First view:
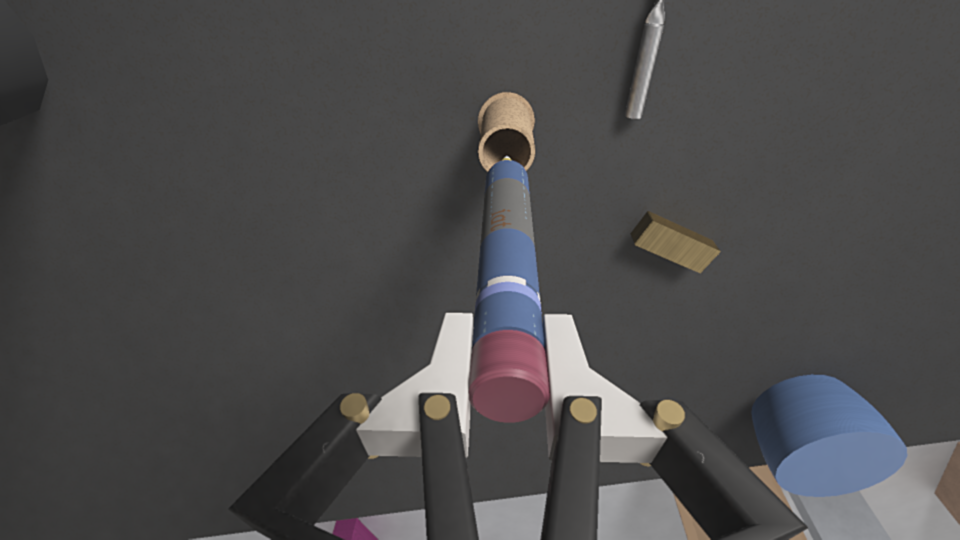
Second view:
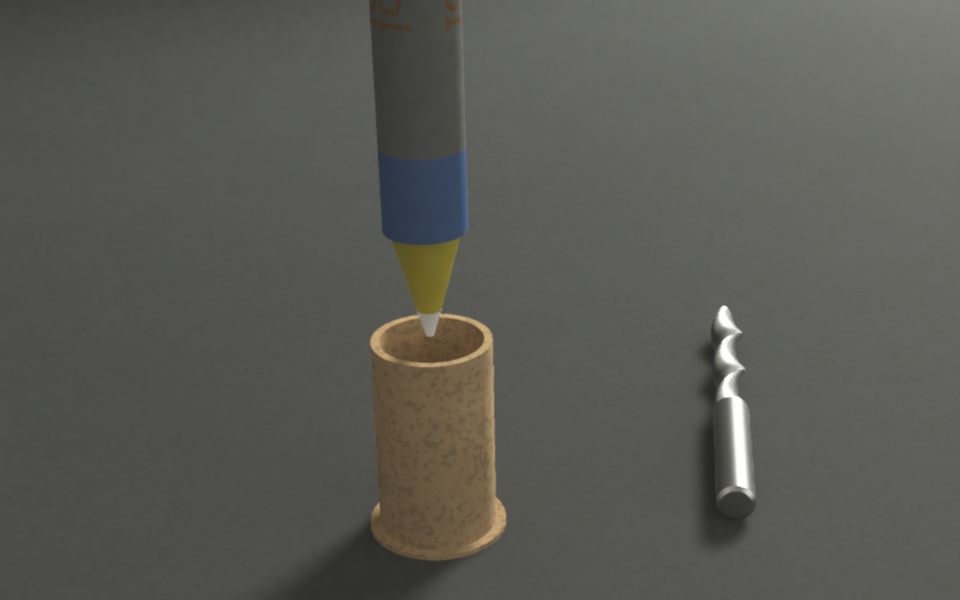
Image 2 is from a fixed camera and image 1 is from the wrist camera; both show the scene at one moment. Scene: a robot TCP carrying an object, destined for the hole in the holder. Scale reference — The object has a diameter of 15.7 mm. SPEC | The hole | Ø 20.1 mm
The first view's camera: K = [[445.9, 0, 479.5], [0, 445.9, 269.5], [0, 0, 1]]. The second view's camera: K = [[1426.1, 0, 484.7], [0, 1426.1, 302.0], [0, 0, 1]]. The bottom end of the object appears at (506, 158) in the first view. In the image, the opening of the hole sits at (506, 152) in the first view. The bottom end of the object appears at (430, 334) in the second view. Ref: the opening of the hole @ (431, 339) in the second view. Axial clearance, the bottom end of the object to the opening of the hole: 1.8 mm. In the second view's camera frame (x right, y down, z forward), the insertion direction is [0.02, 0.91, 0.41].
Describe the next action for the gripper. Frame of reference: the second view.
Shift the object 1.9 mm to the far side. Then guide it straight in.
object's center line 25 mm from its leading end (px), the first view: (506, 184)
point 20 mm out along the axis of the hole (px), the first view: (507, 171)
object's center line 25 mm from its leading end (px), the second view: (424, 210)
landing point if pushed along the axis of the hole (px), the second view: (430, 343)
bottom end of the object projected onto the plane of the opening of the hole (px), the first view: (506, 156)
